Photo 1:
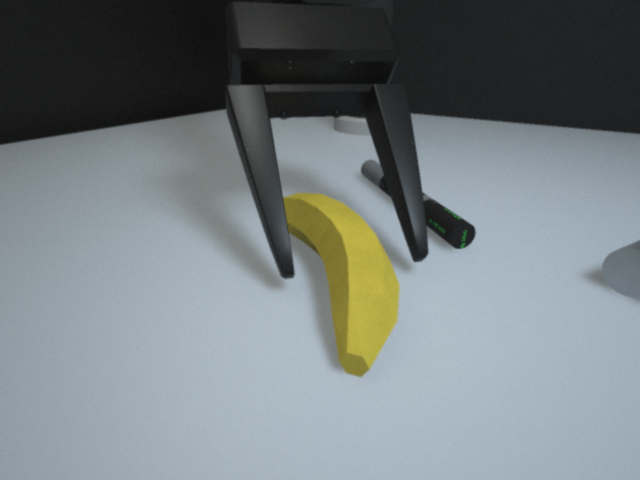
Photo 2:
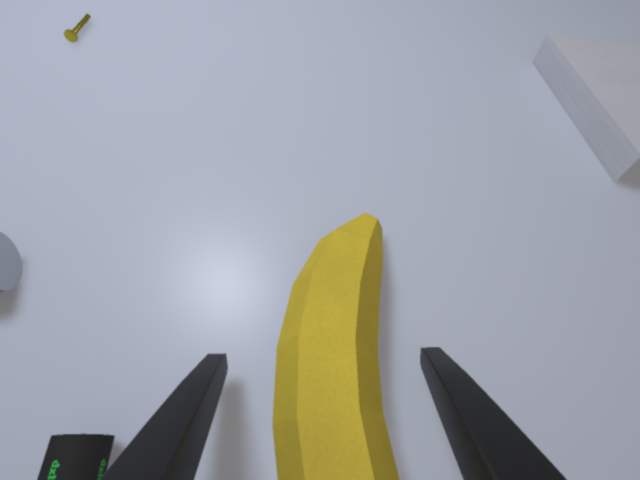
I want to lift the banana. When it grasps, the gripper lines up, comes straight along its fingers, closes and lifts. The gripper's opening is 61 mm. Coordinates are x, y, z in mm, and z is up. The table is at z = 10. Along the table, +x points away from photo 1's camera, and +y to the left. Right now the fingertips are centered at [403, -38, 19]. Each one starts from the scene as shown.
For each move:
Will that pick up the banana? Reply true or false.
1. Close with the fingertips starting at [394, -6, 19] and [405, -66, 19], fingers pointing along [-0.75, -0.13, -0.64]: true
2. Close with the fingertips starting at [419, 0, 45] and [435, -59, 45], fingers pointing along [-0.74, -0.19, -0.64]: false
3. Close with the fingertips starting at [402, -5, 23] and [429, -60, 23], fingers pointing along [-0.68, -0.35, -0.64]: true
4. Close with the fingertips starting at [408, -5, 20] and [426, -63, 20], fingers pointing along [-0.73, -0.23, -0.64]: true
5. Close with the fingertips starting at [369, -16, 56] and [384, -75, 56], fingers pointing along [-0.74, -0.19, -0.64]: false
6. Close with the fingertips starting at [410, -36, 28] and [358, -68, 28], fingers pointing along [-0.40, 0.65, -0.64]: false
